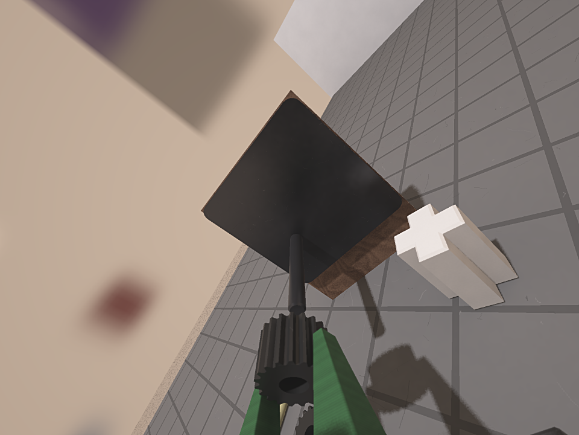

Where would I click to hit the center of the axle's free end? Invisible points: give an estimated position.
[297, 310]
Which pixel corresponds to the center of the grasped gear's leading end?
[294, 335]
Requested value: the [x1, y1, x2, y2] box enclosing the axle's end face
[289, 305, 304, 315]
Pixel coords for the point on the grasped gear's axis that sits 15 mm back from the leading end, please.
[294, 369]
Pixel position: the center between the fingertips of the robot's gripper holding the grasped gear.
[295, 354]
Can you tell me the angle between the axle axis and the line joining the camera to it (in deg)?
49
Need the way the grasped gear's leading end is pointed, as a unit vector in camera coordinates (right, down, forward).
[0.03, -0.47, 0.88]
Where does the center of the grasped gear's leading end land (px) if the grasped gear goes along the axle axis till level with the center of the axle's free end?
[294, 308]
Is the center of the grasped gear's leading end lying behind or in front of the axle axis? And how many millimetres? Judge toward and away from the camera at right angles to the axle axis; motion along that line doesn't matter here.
1.1 mm in front
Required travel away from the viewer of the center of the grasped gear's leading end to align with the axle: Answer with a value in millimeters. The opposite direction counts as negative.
+1.1
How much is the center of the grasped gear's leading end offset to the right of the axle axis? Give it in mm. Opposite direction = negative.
-1.3
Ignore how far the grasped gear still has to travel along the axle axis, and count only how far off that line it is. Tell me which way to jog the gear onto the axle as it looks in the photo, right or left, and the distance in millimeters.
Right, 1.3 millimeters
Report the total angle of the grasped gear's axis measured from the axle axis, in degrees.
0
